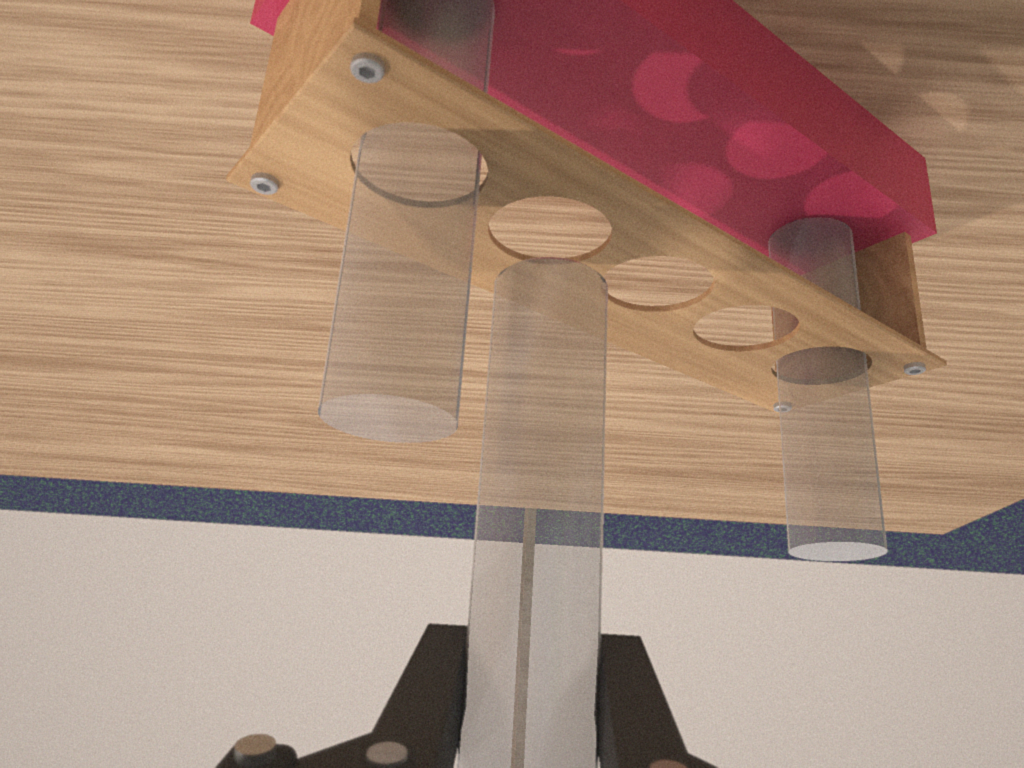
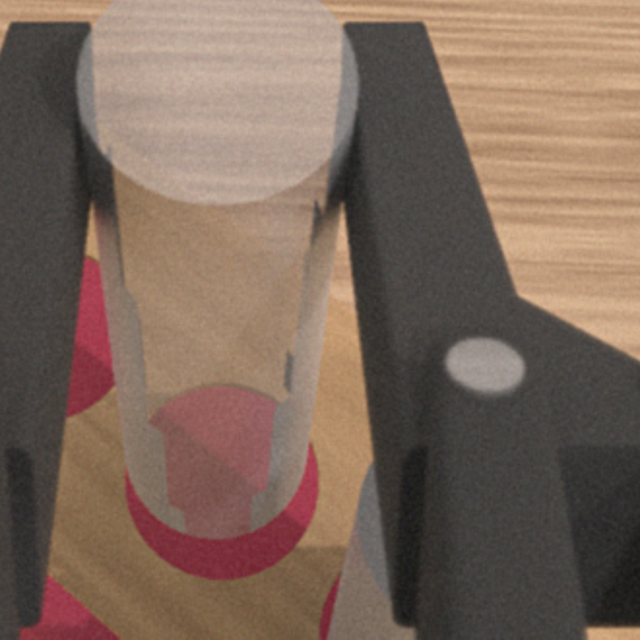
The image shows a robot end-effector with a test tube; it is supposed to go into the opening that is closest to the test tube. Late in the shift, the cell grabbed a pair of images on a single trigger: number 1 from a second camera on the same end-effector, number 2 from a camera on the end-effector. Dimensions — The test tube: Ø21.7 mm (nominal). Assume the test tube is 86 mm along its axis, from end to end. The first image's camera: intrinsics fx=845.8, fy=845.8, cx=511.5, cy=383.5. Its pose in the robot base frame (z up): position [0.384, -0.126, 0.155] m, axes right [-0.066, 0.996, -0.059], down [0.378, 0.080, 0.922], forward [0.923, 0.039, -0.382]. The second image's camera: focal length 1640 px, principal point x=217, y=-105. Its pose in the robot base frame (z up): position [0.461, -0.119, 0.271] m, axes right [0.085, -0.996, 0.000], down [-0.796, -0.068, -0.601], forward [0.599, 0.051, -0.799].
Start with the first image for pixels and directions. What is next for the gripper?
It's lined up and straight, so push it straight in.
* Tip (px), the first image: x=551, y=283
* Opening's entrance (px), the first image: x=549, y=232
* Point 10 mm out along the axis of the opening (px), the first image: x=547, y=277
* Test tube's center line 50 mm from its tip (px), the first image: x=538, y=542
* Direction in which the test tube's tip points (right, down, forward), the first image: [0.06, -0.92, 0.38]
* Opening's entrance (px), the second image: x=221, y=478
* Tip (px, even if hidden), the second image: x=215, y=447
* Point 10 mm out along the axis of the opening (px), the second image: x=222, y=451
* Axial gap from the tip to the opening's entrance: 0.0113 m
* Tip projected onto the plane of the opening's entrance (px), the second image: x=215, y=477
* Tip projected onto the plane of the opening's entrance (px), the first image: x=553, y=233
